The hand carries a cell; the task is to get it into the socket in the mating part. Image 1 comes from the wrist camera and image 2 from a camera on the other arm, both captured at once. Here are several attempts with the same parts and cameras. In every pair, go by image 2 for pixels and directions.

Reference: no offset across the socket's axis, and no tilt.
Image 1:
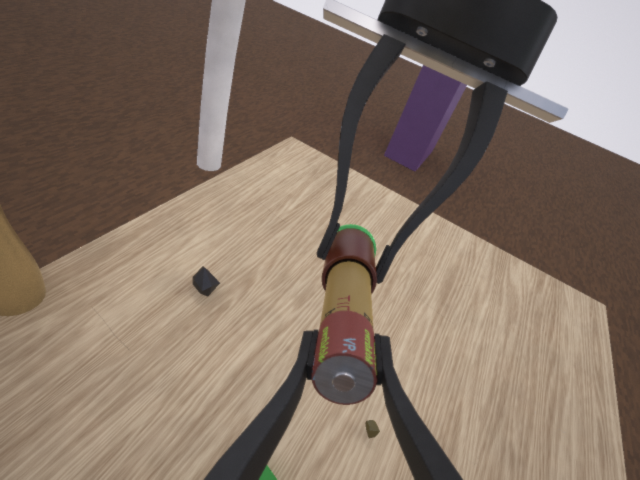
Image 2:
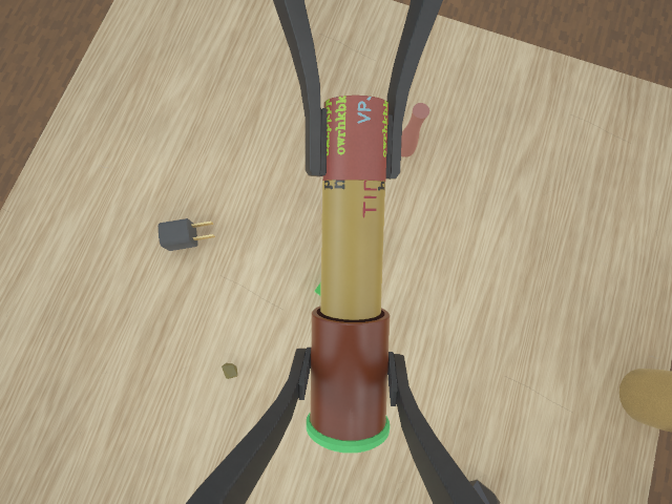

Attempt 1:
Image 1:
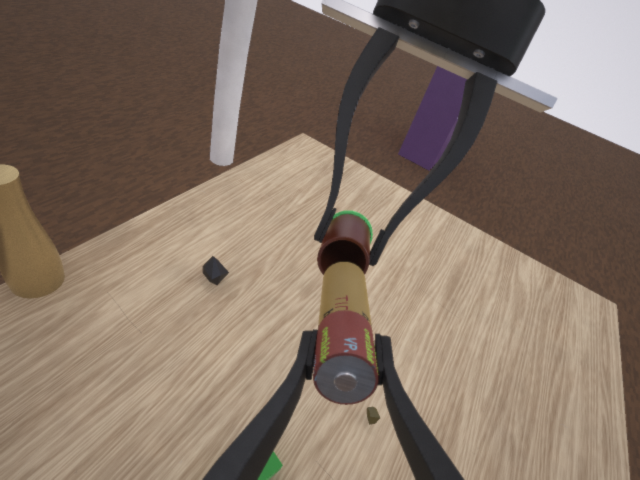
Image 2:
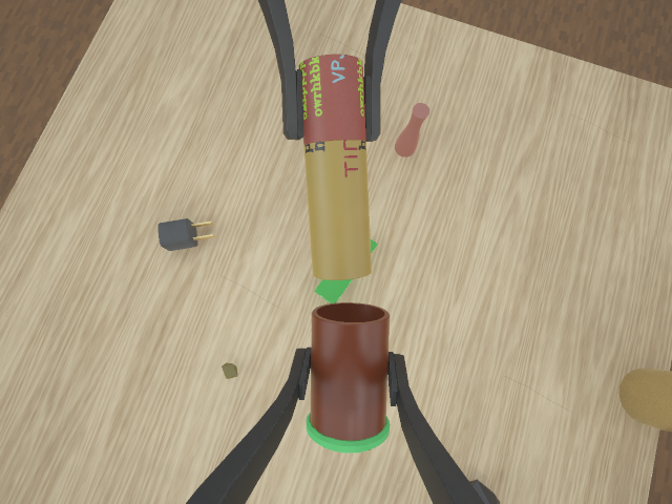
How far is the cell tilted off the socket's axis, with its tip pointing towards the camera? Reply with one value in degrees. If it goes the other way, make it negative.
-2
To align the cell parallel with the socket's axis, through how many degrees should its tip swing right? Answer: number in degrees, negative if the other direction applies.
-4
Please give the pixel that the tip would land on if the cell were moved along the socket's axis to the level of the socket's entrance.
(341, 308)
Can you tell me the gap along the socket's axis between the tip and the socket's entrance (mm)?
12.8 mm

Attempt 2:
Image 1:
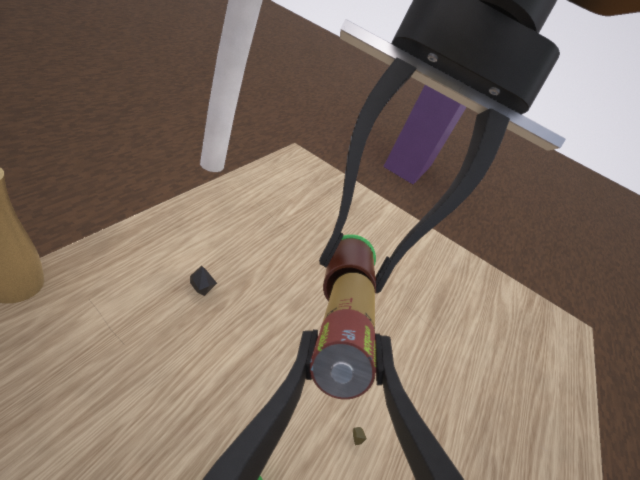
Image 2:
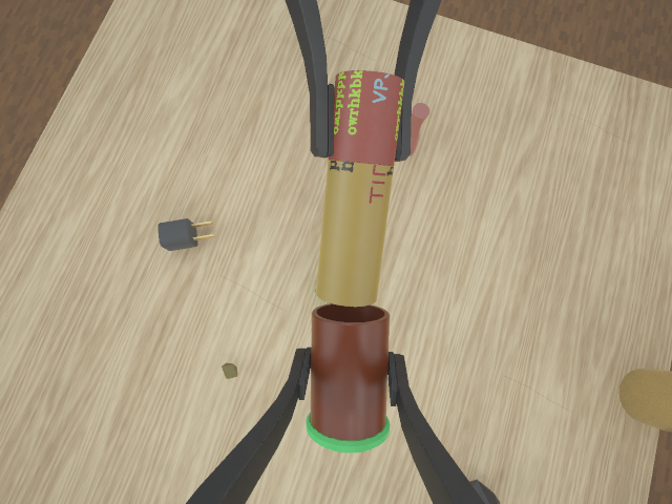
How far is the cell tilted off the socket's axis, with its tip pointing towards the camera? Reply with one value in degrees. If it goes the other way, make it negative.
-5
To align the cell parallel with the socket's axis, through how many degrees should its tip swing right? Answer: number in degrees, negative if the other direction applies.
+5
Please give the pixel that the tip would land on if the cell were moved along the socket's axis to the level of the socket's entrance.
(345, 313)
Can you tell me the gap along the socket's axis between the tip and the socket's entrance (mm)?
6.0 mm

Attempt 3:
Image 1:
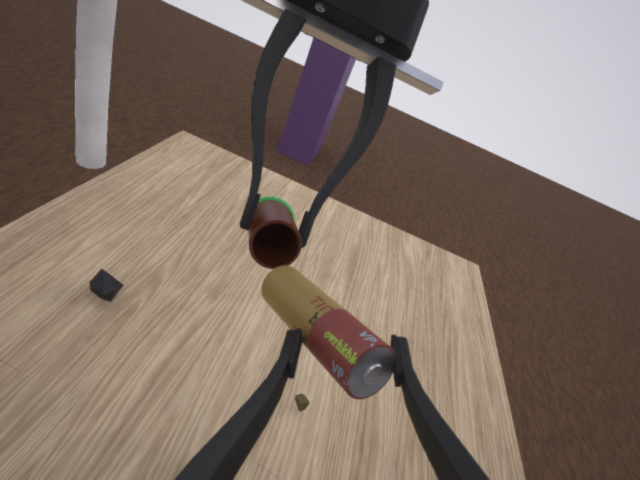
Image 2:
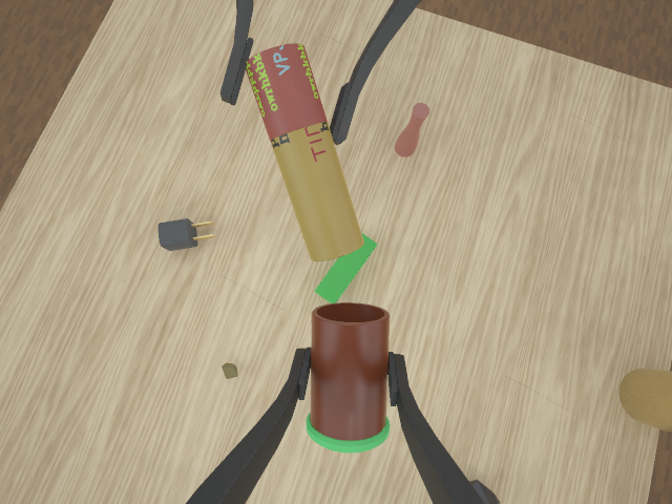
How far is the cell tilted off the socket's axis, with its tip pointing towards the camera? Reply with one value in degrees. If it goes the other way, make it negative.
-7
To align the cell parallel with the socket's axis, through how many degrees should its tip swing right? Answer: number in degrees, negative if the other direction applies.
-18
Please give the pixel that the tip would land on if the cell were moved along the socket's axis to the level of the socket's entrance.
(336, 303)
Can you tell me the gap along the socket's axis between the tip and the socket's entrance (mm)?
19.8 mm
